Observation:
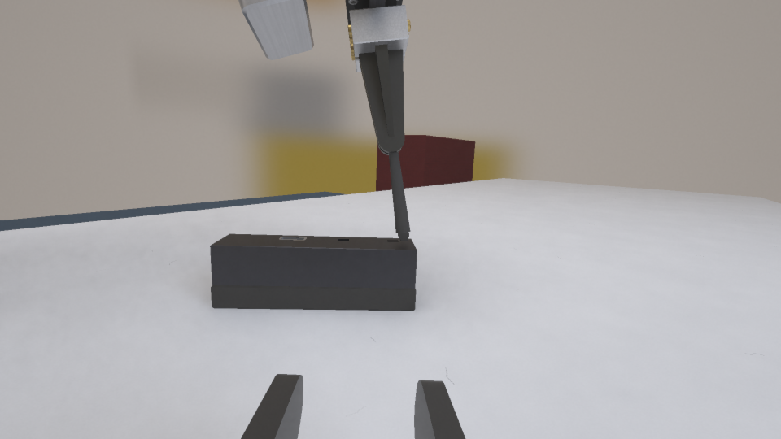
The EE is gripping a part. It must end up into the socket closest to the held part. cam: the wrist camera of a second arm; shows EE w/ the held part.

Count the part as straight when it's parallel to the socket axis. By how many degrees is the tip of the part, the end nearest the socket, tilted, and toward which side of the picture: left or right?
10° to the right

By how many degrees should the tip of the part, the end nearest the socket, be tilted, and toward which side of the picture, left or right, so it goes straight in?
10° to the left

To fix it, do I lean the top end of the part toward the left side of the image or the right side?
Right side

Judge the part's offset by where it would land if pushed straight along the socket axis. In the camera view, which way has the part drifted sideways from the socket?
To the right

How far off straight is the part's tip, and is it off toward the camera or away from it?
8°, toward the camera

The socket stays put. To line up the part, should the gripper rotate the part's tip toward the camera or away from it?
Rotate the tip 8° away from the camera.
